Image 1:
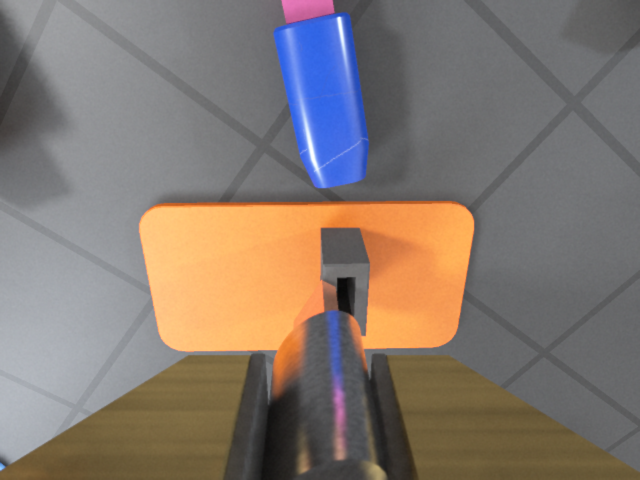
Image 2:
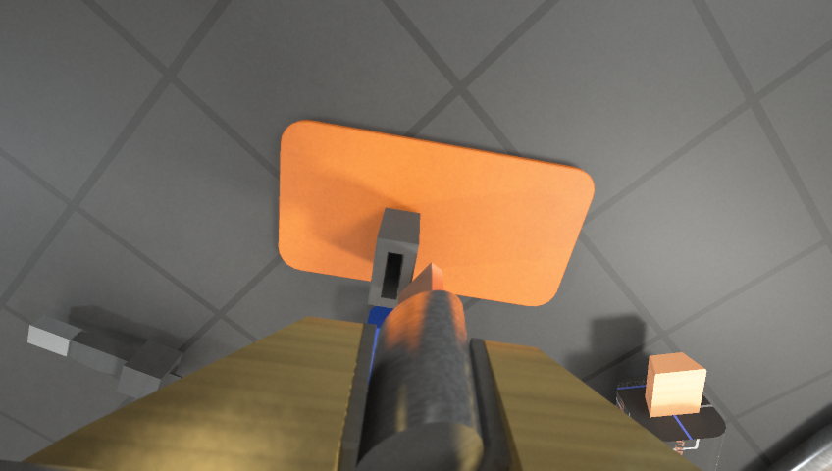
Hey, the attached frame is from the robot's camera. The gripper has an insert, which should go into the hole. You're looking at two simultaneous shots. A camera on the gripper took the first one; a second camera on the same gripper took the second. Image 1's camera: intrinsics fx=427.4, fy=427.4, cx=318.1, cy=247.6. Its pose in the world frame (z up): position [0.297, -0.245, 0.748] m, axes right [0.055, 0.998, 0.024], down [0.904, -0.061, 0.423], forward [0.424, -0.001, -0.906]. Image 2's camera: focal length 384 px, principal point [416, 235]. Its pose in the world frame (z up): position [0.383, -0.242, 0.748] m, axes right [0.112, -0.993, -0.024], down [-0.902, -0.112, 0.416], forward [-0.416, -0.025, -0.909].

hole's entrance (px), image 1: [345, 302]
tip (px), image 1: [314, 303]
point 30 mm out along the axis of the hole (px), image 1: [365, 431]
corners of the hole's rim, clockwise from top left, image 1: [337, 277], [355, 277], [353, 327], [335, 327]
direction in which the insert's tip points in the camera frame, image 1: [-0.03, -0.42, 0.91]
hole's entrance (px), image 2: [392, 276]
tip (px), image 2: [420, 282]
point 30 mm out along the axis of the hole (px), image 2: [374, 389]
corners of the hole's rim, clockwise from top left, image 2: [387, 252], [404, 254], [396, 300], [380, 297]
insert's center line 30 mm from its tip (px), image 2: [416, 396]
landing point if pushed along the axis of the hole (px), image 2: [420, 281]
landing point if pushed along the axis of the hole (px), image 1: [314, 302]
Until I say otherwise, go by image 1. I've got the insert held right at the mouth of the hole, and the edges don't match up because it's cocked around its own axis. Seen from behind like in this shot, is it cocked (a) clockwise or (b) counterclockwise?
a
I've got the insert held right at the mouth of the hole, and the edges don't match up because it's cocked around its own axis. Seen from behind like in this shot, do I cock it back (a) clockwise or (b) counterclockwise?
b
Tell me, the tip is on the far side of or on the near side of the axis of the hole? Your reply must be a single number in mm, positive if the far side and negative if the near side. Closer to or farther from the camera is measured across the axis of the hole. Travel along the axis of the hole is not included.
-1
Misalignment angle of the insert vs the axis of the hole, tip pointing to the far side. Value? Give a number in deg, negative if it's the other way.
0
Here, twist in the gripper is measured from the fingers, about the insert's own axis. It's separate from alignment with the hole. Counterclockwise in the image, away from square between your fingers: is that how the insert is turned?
No
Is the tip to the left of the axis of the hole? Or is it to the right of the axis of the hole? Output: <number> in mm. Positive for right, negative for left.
-6
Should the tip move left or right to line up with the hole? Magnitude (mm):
right, 6 mm
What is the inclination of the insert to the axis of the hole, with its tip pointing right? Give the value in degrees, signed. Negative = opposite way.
0
